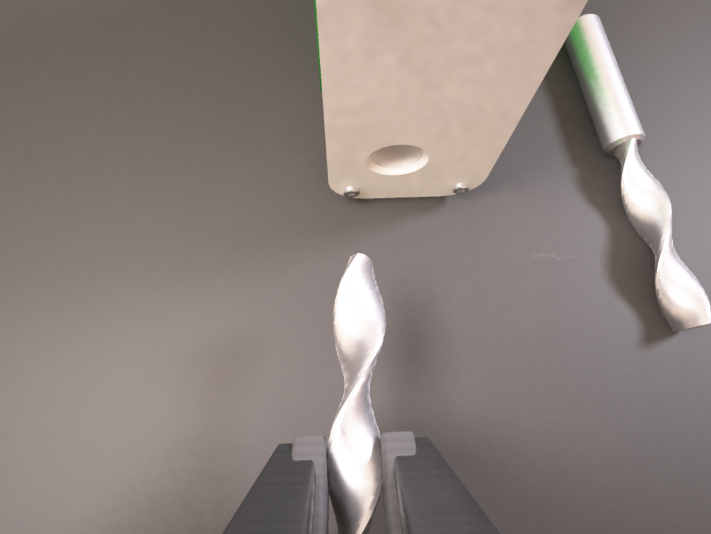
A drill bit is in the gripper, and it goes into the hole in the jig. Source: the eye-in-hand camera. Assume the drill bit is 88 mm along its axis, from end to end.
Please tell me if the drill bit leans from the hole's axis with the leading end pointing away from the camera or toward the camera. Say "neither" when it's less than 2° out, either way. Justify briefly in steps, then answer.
If it were straight, the drill bit would be seen about 73° from end-on
It's seen about 68° from end-on
Its tail end leans 73 - 68 = 5° toward the camera, so its leading end points away from the camera
Answer: away
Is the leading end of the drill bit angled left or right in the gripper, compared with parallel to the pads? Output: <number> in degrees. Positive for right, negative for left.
4
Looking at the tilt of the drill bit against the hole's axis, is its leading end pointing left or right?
right
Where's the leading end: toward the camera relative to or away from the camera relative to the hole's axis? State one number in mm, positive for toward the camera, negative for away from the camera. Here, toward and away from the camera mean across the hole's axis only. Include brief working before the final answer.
Leading end at (361, 263), hole at (397, 160)
Gap along the axis ≈ 25.2 mm
Pushed straight in, it lands at (355, 149)
Its miss has a component of 14.1 px toward the camera
Scale that way ≈ 2.26 px/mm
Offset = 14.1 / 2.26 = 6.2 mm
Answer: 6.2
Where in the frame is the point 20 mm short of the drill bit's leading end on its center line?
(358, 364)
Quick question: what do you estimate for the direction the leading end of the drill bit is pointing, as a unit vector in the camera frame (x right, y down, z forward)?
[0.03, -0.93, 0.37]
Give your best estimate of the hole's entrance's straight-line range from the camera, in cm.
12.0 cm
